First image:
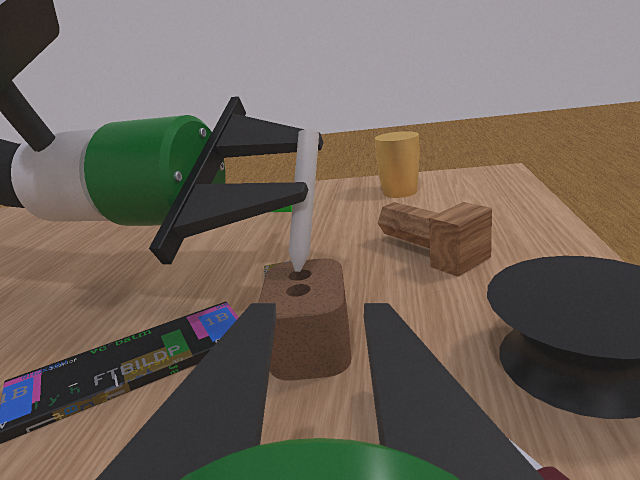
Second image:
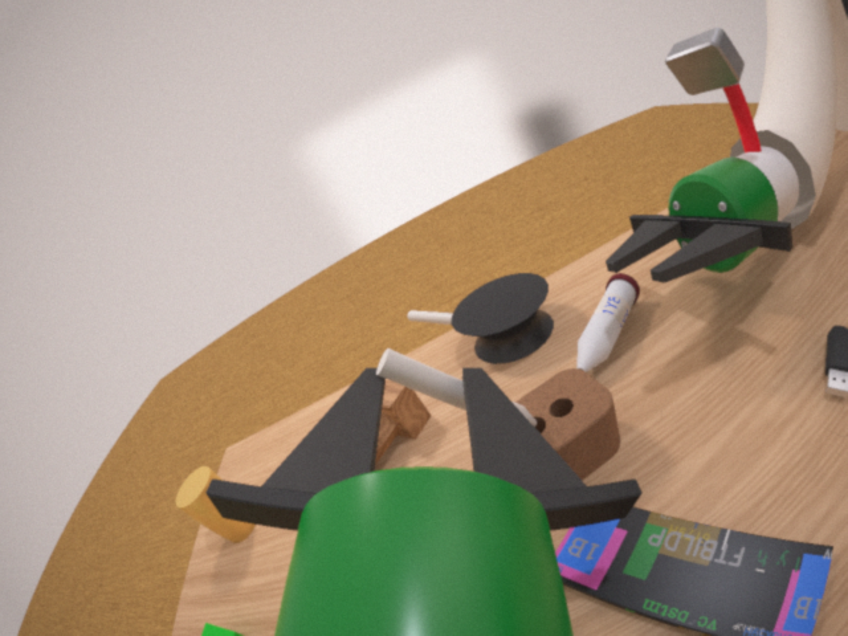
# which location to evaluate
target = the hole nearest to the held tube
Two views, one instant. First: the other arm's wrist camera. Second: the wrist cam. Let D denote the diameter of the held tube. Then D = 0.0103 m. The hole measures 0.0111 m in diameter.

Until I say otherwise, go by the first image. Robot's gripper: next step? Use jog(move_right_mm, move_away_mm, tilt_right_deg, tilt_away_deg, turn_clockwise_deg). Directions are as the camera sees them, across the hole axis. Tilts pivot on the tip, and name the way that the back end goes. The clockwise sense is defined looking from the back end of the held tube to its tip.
jog(0.9, 0.7, -14, -32, 0)
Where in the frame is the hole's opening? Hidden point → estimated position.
[300, 275]
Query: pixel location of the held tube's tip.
[297, 271]
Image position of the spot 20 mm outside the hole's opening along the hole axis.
[293, 236]
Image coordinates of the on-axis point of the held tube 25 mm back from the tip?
[301, 220]
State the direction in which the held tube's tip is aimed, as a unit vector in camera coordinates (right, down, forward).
[-0.07, 0.98, -0.17]
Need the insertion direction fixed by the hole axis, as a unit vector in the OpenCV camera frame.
[0.13, 0.91, 0.39]
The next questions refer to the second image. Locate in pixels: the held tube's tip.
[534, 423]
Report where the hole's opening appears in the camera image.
[533, 426]
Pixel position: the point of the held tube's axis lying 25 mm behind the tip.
[486, 404]
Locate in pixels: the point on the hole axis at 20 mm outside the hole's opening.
[519, 396]
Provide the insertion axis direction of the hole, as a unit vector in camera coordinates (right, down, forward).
[0.46, 0.78, 0.42]
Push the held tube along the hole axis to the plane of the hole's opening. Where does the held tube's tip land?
[536, 426]
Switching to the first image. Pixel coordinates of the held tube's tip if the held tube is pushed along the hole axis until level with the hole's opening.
[298, 276]
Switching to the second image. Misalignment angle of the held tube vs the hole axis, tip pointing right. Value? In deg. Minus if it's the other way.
+34.6
